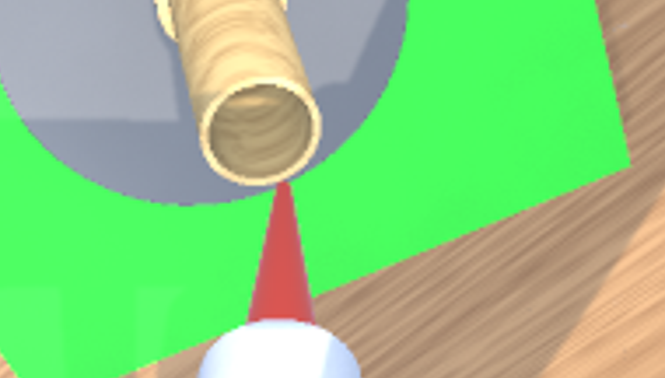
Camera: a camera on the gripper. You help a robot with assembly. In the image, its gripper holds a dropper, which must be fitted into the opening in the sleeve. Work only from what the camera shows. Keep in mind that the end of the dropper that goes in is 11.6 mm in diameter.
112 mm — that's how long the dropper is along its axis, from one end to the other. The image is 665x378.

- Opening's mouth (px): (260, 132)
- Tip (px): (283, 187)
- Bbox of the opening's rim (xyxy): [208, 83, 313, 178]
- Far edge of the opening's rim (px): (273, 176)
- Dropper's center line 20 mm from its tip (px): (282, 272)
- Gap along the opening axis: 18 mm
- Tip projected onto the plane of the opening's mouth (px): (264, 121)
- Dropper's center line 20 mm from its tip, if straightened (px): (307, 270)
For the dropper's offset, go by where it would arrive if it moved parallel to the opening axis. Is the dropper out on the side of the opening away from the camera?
No
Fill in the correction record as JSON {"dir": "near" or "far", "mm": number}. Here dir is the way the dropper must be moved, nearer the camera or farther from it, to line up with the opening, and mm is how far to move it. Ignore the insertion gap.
{"dir": "far", "mm": 2}
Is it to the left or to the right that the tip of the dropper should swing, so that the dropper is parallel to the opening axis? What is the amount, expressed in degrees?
10° left
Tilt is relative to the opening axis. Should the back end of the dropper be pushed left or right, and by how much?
Right, 10°
